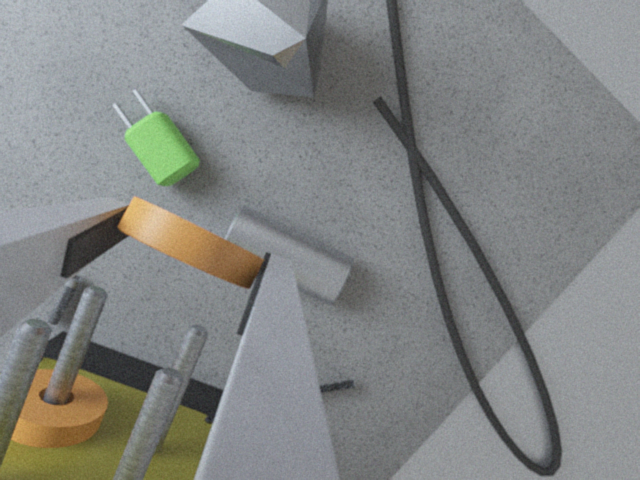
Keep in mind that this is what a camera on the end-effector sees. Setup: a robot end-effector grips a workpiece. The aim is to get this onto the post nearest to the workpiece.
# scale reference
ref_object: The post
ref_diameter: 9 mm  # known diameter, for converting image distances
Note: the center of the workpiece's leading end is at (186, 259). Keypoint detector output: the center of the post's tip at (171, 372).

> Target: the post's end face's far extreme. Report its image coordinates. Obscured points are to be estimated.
(173, 368)

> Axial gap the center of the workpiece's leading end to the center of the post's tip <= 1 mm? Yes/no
No

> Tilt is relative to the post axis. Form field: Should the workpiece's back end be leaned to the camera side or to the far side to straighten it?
The back end should be leaned 11° to the camera side.

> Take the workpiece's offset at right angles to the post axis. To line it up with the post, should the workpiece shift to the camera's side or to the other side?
the other side

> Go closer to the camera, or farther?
Farther.

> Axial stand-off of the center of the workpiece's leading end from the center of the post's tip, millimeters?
38.3 mm

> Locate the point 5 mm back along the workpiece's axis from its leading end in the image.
(194, 243)

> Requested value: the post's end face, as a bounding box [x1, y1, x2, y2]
[162, 367, 180, 377]

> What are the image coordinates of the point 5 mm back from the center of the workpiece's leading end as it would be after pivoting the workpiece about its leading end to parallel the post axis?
(192, 243)

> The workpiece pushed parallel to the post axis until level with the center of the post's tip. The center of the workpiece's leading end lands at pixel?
(138, 378)

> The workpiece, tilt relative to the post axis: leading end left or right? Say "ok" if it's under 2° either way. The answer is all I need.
Left

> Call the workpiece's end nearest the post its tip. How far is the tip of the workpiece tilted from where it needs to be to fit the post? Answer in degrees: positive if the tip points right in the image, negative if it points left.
-5°

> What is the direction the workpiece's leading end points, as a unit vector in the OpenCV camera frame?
[-0.43, 0.90, -0.12]

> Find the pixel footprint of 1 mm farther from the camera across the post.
1.5
